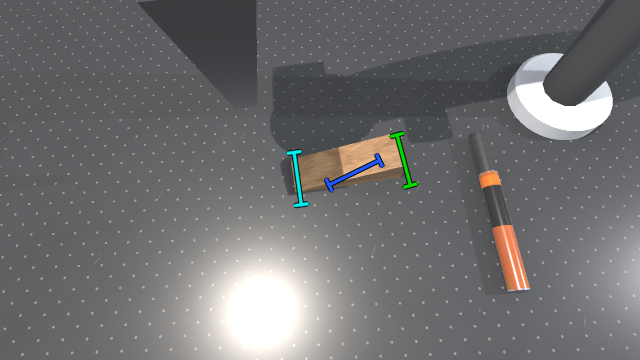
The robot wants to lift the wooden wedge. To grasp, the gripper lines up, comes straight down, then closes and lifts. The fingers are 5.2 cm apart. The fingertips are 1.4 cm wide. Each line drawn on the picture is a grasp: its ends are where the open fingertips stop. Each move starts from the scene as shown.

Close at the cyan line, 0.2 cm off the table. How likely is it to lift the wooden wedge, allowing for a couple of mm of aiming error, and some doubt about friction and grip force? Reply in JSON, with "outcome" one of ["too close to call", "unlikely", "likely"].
{"outcome": "likely"}

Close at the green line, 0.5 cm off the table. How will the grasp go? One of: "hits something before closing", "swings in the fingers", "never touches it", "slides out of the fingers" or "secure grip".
secure grip

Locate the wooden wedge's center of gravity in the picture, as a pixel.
[359, 163]
